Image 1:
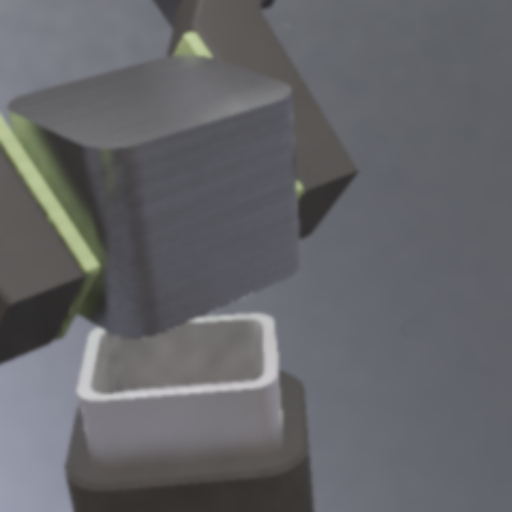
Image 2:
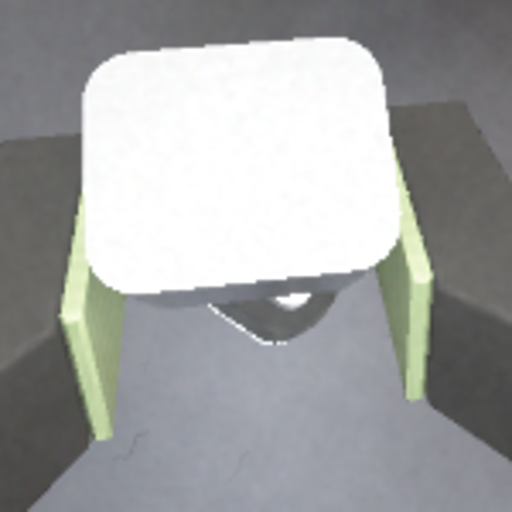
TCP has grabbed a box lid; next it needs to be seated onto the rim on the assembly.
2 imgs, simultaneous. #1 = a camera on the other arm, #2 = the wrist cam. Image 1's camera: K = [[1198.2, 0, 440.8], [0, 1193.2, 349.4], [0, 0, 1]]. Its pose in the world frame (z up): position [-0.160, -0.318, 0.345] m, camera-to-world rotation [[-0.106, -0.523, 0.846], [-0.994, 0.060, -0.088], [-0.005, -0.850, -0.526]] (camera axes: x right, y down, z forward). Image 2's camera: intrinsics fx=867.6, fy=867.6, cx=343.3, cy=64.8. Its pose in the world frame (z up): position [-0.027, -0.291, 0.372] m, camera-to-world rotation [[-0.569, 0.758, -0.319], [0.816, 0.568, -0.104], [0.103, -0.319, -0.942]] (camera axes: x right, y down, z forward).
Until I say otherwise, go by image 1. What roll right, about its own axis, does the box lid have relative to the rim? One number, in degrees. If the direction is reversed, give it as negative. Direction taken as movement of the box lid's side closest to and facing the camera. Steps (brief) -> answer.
Across its leading end, its midline runs from [75, 315] to [259, 240]
Matched to the rim, that would run from [57, 281] to [285, 270]
So it's rolled about 39° right
So: 39

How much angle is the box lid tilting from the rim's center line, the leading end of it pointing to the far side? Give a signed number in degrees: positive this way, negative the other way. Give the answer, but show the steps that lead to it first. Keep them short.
Leading end at [173, 275]
20 mm back along its center line: [153, 103]
If it were straight, that would be at [149, 104]
The difference has a component of 0.2 px to the far side
At about 3.33 px/mm, that's 0.2 / 3.33 = 0.1 mm
Its rear end leans asin(0.1 / 20) = 0° that way
So: 0

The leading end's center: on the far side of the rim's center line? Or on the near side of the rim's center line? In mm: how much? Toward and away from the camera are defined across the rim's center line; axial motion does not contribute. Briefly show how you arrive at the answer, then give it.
Leading end at [173, 275], rim at [180, 354]
Gap along the axis ≈ 8.8 mm
Pushed straight on, it lands at [182, 343]
Its miss has a component of 11.2 px to the far side
Scale that way ≈ 4.47 px/mm
Offset = 11.2 / 4.47 = 2.5 mm
So: far side, 2.5 mm

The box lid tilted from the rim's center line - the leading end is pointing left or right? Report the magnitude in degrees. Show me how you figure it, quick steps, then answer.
Leading end at [173, 275]
20 mm back along its center line: [153, 103]
If it were straight, that would be at [149, 104]
The difference has a component of 4.4 px right
At about 9.97 px/mm, that's 4.4 / 9.97 = 0.4 mm
Its rear end leans asin(0.4 / 20) = 1° that way, so its leading end points left
So: left, 1 degree
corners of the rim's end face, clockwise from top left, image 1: [91, 325], [273, 312], [276, 385], [74, 402]
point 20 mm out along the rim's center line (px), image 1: [157, 193]
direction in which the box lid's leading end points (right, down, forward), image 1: [-0.02, 0.85, 0.52]
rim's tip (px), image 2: [260, 198]
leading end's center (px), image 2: [246, 202]
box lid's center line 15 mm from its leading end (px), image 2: [242, 172]
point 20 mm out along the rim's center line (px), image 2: [263, 160]
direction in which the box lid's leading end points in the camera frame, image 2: [-0.08, 0.33, 0.94]
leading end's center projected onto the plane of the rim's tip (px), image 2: [246, 216]
